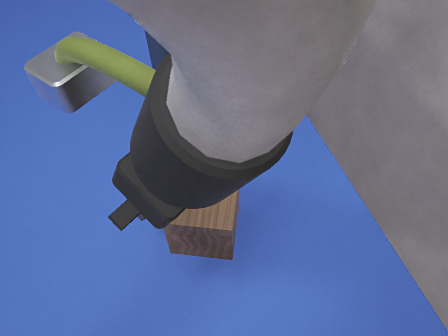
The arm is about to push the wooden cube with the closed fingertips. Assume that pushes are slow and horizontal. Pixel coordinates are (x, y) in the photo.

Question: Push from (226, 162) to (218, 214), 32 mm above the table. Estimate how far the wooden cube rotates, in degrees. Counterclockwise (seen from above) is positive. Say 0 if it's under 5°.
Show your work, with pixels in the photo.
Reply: In the photo, it goes mostly down.
The center of mass is at (204, 213).
The push's line passes right of the center of mass.
Pushing down, right of the center of mass, turns it clockwise.
Answer: -50
